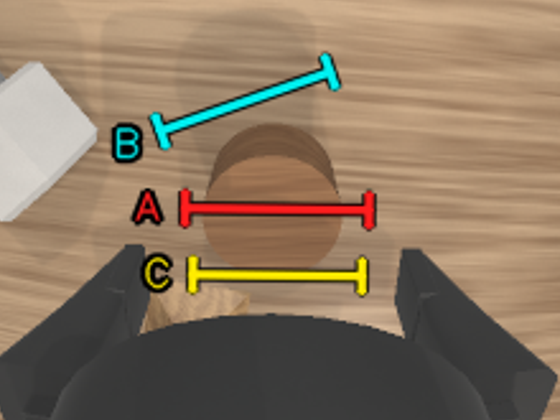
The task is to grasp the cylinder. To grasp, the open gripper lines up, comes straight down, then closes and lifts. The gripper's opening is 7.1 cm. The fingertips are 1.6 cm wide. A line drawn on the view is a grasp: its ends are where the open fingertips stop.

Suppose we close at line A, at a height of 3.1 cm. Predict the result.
It's held firmly, and lifts cleanly.
